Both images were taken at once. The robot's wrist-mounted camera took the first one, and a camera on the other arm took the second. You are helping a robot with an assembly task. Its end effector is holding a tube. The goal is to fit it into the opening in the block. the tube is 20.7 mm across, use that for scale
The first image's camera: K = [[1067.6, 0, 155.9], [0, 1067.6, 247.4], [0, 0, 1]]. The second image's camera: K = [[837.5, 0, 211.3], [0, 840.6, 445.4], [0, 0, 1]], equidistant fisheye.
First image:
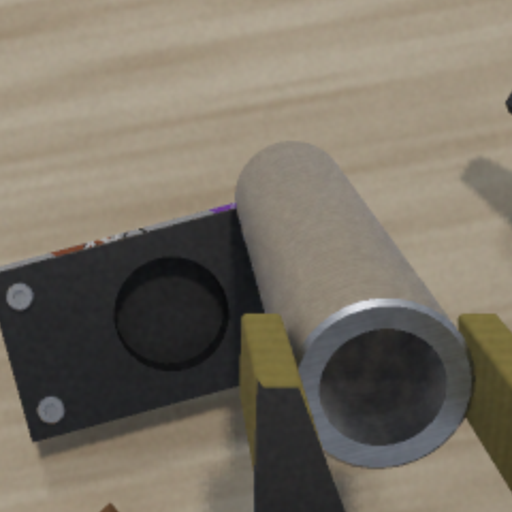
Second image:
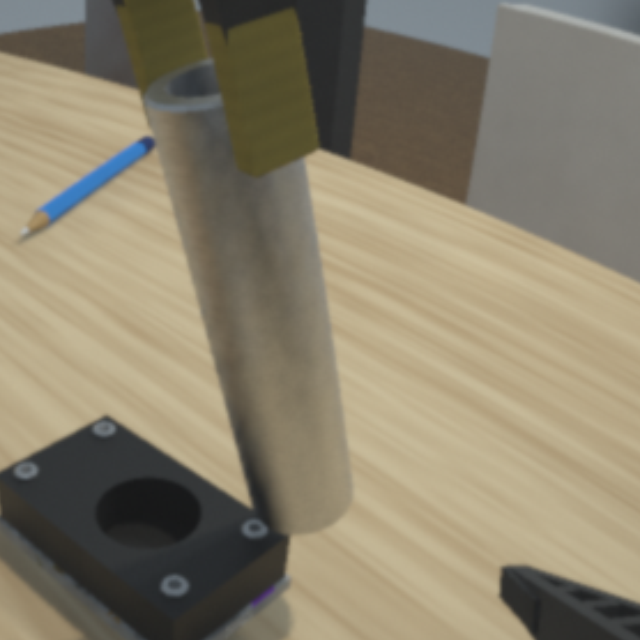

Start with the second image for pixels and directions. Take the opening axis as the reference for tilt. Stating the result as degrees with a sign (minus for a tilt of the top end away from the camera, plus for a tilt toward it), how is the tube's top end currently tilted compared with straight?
+7.2°

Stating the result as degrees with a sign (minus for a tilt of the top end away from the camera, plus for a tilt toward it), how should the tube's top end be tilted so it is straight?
-7.2°

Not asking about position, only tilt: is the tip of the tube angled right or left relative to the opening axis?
Right

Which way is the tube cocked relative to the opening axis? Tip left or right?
Right

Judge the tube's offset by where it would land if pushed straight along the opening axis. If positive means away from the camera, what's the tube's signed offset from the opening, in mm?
-5.0 mm

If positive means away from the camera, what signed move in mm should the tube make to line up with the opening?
+5.0 mm
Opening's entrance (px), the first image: [171, 314]
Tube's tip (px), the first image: [290, 195]
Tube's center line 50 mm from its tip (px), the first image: [332, 282]
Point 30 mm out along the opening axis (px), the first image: [179, 330]
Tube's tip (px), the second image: [302, 494]
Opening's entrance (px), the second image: [148, 511]
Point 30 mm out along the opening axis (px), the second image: [147, 394]
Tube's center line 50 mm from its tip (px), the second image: [260, 286]
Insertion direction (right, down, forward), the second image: [-0.04, 0.80, 0.61]
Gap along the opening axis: 11.5 mm
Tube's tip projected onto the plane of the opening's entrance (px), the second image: [296, 536]
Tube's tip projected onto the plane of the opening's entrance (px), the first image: [281, 196]

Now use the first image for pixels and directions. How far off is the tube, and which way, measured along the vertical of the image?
23.4 mm toward the top

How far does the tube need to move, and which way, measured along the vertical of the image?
23.4 mm toward the bottom
